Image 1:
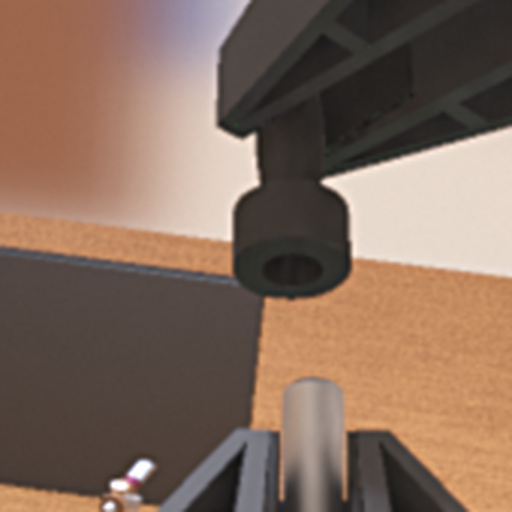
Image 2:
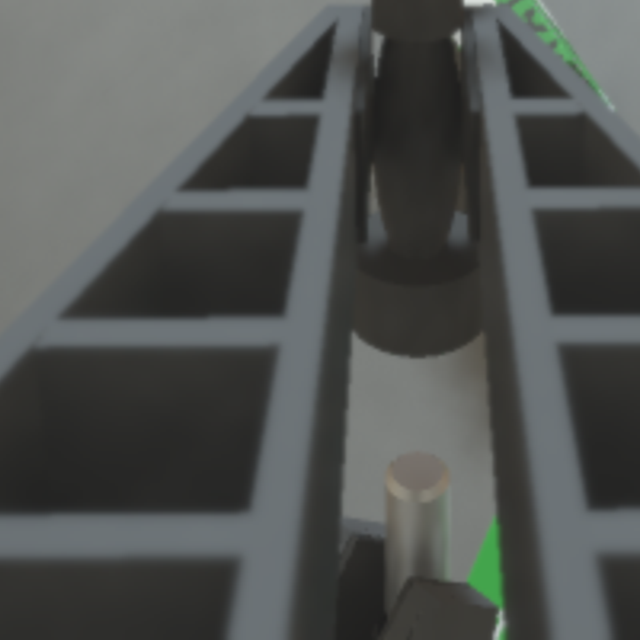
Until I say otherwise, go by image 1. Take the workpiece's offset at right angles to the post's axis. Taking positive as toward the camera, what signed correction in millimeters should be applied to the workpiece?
+3 mm
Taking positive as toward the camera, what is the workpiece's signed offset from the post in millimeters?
-3 mm
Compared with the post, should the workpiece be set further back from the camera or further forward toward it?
Further forward
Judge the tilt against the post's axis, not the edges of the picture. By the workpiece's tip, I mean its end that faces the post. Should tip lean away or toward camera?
away
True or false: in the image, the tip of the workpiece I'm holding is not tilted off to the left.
True
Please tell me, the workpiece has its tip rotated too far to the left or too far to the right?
Too far to the right.
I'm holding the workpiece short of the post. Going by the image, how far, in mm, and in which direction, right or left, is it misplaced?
3 mm, left
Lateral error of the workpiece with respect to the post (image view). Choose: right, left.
Left
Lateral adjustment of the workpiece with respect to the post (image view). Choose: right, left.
Right
